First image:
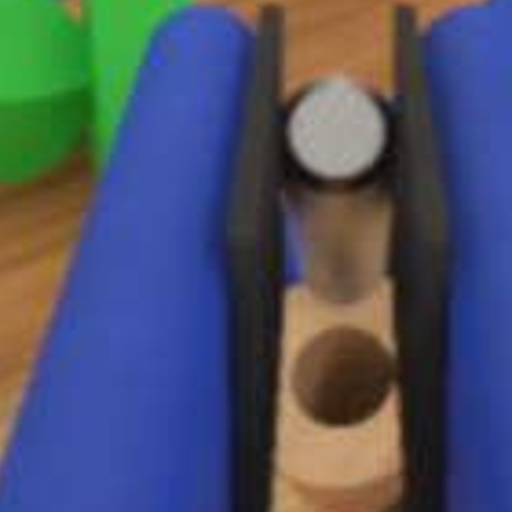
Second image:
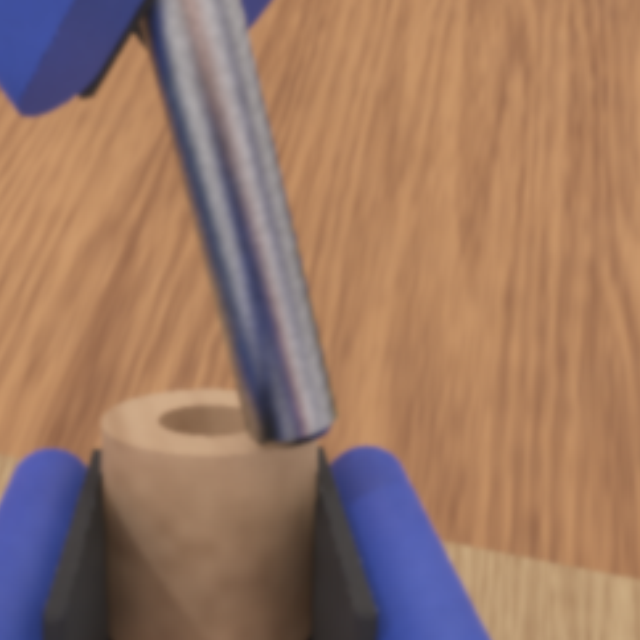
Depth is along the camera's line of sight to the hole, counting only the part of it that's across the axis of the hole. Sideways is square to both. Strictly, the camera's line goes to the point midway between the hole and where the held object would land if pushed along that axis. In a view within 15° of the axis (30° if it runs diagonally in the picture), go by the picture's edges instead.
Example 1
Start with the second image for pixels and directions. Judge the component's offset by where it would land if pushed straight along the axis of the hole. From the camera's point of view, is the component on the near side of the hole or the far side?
The near side.
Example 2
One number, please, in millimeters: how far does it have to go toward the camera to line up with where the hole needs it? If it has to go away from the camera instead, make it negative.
-5.5 mm
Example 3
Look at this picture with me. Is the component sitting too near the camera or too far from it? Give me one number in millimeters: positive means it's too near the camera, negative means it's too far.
+5.5 mm
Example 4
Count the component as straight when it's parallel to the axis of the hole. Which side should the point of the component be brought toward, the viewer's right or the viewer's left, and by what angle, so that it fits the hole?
The viewer's left, 15°
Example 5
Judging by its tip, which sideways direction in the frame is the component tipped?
Right
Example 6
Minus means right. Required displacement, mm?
6.1 mm
